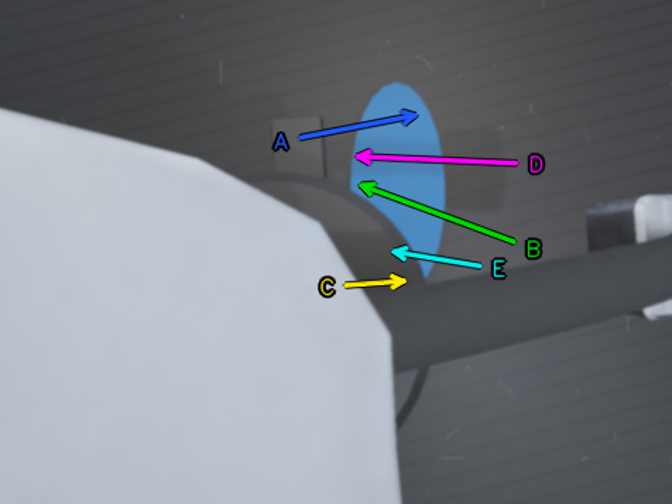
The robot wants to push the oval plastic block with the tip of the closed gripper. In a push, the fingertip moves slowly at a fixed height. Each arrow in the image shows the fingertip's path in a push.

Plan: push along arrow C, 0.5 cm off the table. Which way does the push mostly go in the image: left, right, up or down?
right

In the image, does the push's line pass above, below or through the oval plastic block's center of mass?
Below it

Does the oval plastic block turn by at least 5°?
Yes
